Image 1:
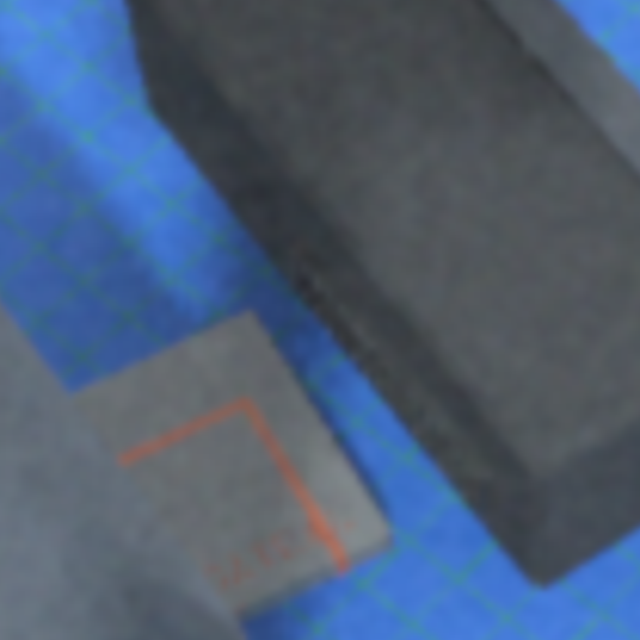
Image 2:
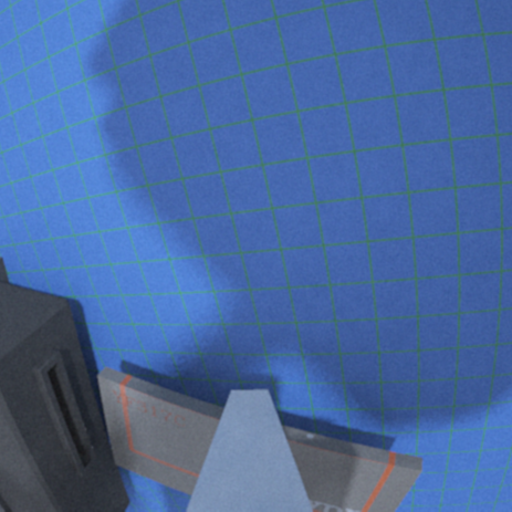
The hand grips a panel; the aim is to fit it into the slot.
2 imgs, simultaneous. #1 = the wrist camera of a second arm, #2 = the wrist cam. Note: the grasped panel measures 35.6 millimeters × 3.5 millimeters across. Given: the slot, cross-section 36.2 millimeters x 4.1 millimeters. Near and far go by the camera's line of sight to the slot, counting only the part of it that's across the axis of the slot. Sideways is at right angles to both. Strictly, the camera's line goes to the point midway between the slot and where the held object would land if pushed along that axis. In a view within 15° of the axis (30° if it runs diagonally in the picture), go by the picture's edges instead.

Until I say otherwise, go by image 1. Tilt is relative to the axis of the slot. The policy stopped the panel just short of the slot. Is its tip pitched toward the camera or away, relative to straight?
Its tip is pitched toward the camera.
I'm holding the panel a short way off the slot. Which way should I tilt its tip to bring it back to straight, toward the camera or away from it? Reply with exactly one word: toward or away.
away
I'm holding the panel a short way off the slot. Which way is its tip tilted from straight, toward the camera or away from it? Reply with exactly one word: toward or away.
toward
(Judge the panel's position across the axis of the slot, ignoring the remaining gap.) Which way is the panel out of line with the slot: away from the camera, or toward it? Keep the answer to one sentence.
It is out of line away from the camera.
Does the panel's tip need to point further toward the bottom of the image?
No
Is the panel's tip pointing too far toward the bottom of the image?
Yes
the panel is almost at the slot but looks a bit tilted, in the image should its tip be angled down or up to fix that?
its tip should be angled up.
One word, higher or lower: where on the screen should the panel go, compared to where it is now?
higher
